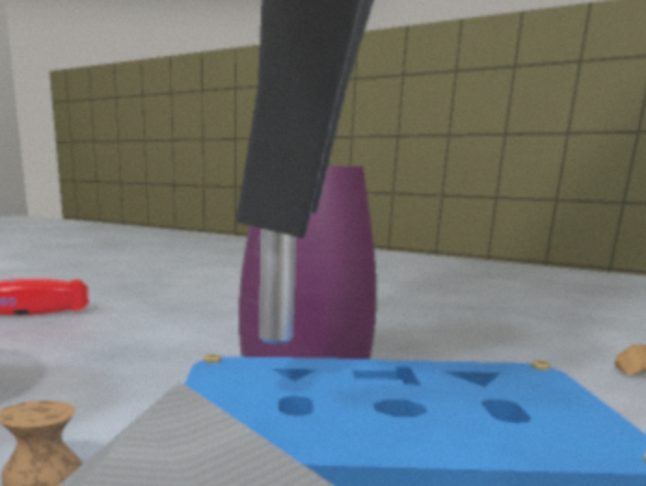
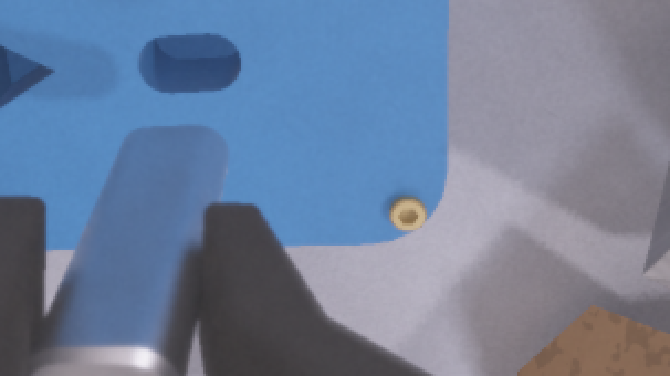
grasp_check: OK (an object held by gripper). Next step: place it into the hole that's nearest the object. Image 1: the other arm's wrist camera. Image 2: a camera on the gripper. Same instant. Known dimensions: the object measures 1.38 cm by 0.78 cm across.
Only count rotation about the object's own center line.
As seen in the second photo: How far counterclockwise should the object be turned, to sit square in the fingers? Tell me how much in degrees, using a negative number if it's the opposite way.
-9
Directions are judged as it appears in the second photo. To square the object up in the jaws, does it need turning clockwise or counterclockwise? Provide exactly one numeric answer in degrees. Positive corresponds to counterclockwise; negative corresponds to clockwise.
-9
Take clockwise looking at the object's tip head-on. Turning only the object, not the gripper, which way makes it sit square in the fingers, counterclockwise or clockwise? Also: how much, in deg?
9° counterclockwise
